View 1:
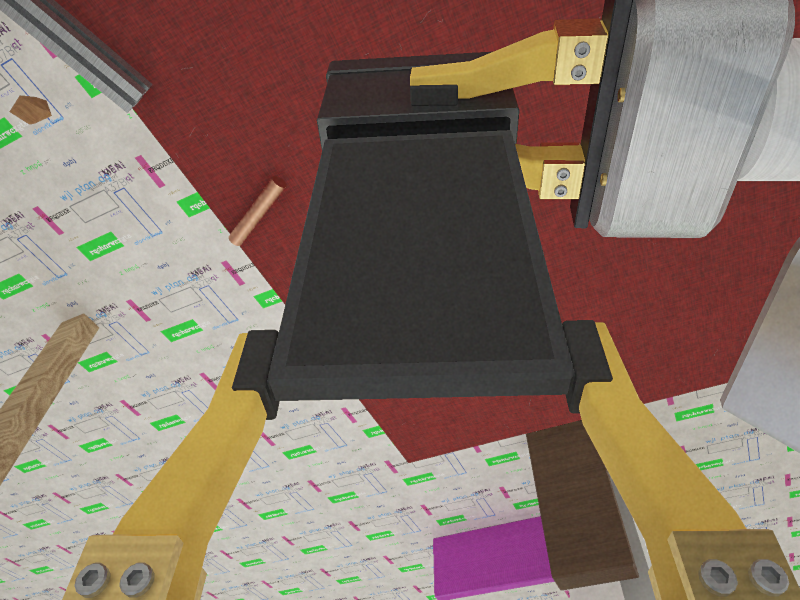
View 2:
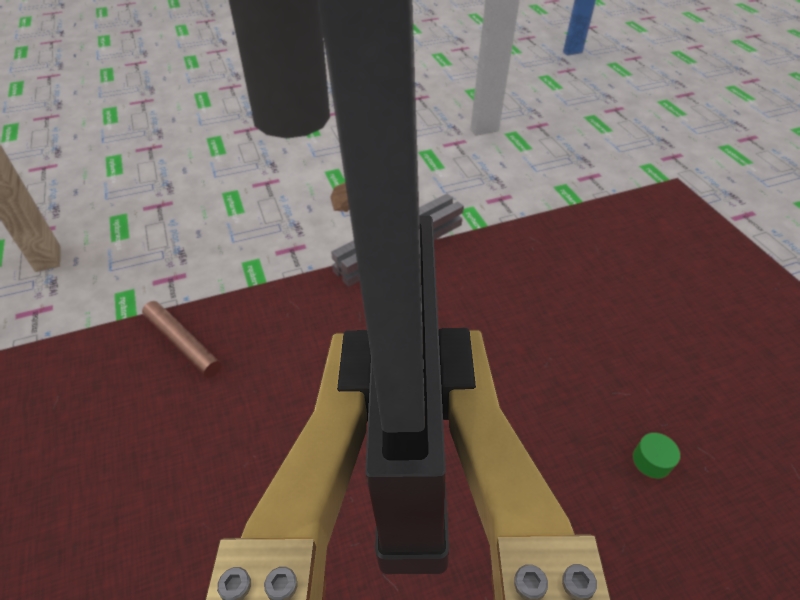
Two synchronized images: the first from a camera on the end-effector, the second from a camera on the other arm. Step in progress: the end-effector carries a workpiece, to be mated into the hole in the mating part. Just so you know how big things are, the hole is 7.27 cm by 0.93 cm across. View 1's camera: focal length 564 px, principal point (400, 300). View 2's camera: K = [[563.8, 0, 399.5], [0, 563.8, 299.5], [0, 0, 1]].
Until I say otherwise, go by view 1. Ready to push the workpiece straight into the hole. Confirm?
Yes. It's lined up and straight, so slide it straight in.
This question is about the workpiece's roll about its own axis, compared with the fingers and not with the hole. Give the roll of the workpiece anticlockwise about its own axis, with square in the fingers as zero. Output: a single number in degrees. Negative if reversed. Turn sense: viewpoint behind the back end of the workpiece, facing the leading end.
0
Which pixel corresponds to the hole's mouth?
(417, 132)
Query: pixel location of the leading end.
(417, 143)
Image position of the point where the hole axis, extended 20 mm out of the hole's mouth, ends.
(417, 157)
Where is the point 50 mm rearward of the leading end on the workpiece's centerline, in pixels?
(418, 218)
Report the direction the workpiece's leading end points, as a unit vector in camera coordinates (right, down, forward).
[0.02, -0.69, 0.72]
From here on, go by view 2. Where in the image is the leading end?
(403, 294)
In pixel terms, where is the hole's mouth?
(405, 320)
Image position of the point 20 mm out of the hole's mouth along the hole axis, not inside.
(401, 260)
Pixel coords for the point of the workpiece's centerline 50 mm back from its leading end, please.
(389, 88)
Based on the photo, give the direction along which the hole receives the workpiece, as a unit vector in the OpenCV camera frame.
[0.05, 0.67, 0.74]
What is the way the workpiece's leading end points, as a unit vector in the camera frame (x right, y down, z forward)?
[0.05, 0.67, 0.74]
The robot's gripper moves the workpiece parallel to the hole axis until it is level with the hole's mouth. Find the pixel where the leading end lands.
(405, 319)
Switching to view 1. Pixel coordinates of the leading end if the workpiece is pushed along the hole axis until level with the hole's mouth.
(417, 132)
